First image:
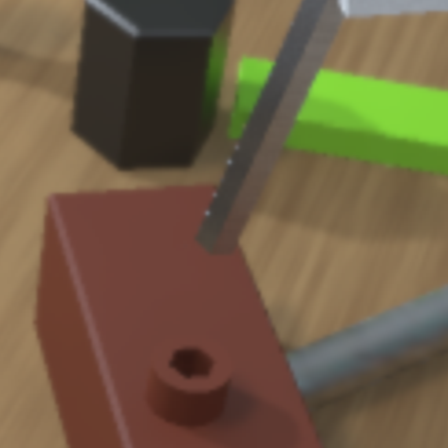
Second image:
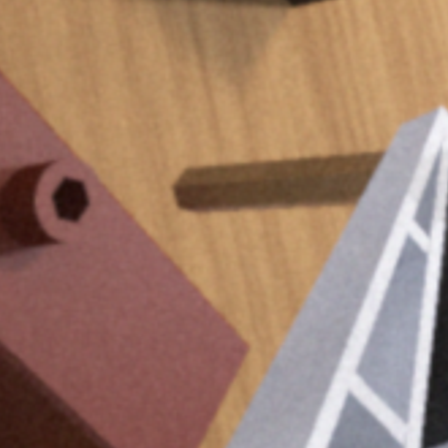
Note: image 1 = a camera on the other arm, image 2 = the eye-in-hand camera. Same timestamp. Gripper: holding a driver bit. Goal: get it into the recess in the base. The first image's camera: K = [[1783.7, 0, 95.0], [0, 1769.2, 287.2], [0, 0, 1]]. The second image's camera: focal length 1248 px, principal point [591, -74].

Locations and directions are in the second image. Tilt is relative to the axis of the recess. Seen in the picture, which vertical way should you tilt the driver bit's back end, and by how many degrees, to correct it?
Up, 3°
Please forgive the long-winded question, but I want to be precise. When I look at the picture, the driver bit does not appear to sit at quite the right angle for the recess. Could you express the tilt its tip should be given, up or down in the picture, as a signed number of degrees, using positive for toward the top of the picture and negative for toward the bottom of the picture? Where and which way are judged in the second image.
-3°
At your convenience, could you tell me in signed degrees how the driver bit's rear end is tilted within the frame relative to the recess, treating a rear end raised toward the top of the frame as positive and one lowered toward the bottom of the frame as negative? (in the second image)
-3°
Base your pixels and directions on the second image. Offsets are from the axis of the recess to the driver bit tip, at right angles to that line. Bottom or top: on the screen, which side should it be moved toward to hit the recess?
top
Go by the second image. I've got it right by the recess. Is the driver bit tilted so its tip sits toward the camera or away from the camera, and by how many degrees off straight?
Tip away from the camera, 10°
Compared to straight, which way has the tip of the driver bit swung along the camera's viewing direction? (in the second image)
Away from the camera
